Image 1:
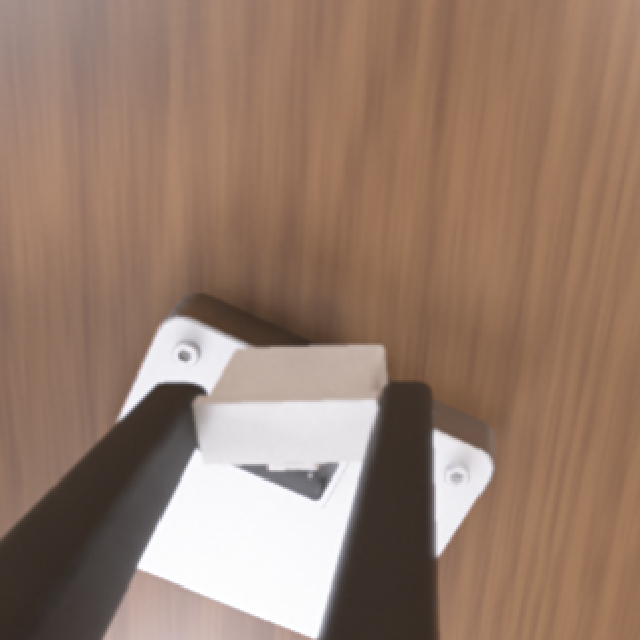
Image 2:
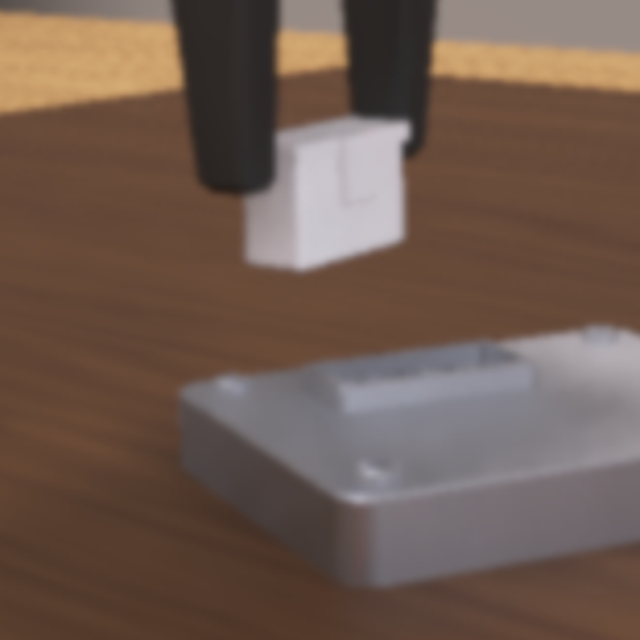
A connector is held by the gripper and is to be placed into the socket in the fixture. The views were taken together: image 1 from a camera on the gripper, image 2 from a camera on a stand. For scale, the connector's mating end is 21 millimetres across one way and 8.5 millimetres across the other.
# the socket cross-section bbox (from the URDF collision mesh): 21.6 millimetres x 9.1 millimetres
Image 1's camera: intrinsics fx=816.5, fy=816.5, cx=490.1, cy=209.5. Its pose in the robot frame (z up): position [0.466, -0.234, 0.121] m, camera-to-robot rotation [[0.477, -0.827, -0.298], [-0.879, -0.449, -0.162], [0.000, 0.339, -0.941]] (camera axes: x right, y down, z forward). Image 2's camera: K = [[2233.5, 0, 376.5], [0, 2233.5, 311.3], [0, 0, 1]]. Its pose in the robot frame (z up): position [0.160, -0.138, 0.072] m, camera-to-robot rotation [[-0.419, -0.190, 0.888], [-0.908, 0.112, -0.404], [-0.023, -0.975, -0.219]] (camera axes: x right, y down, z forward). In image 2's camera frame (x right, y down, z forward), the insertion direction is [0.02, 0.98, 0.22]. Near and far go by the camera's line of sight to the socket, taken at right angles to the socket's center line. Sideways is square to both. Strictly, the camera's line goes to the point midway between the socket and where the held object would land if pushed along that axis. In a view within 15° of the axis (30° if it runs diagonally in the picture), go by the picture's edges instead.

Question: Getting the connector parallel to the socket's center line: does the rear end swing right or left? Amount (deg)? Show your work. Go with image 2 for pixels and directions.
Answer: Leading end at [326, 251]
10 mm back along its center line: [324, 169]
If it were straight, that would be at [324, 169]
The difference has a component of 0.0 px left
At about 8.45 px/mm, that's 0.0 / 8.45 = 0.0 mm
Its rear end leans asin(0.0 / 10) = 0° that way
Answer: 0 deg
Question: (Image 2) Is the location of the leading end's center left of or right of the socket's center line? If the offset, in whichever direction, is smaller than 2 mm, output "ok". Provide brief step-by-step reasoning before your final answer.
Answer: Leading end at [326, 251], socket at [418, 362]
Gap along the axis ≈ 8.7 mm
Pushed straight in, it lands at [328, 323]
Its miss has a component of 88.6 px left
Scale that way ≈ 8.65 px/mm
Offset = 88.6 / 8.65 = 10.2 mm
Answer: Left
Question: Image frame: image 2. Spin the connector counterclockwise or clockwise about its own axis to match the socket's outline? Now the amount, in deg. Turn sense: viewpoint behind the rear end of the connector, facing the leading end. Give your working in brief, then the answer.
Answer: Across its leading end, its midline runs from [298, 248] to [355, 255]
Matched to the socket, that would run from [312, 246] to [340, 257]
So it's rolled about 30° counterclockwise
Answer: Clockwise, 30 deg
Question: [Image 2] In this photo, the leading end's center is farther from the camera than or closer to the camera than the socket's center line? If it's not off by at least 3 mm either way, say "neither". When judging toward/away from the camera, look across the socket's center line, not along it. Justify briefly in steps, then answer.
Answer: Image 2: leading end at [326, 251], socket at [418, 362]
Image 1: leading end at [311, 372], socket at [268, 456]
Let g be the gap along the axis, d the offset away from image 2's camera, and s the offset to the right in image 2
s ≈ -10.2 mm
In image 2 it looks 13.4 mm out along the axis: 0.97 g + 0.24 d + 0.01 s = 13.4
In image 1 it looks -12.4 mm out along the axis: 0.63 g - 0.68 d + 0.38 s = -12.4
Solving: g = 8.8 mm, d = 20.7 mm
Answer: Farther
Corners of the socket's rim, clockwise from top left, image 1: [216, 407], [342, 462], [318, 503], [194, 450]
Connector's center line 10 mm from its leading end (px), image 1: [295, 413]
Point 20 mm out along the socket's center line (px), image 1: [231, 547]
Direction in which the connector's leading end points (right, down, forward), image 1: [0.00, -0.34, 0.94]
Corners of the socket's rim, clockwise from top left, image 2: [312, 365], [485, 342], [523, 359], [346, 383]
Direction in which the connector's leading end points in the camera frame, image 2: [0.02, 0.98, 0.22]
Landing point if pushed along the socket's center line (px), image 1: [323, 342]
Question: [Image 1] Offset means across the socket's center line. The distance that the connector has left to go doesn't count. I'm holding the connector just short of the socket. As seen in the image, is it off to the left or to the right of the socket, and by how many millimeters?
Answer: To the right, 1.3 mm
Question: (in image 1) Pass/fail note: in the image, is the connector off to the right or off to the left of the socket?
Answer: Off to the right
